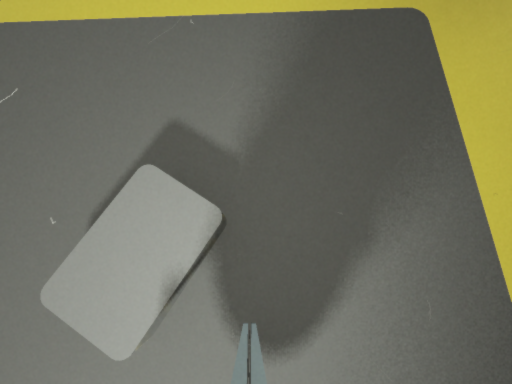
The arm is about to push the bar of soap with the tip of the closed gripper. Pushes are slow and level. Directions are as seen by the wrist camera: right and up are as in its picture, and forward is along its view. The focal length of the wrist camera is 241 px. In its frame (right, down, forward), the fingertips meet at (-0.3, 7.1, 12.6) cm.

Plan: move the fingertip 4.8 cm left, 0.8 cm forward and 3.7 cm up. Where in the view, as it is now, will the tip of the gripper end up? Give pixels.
(163, 251)

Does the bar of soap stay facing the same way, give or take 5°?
No.
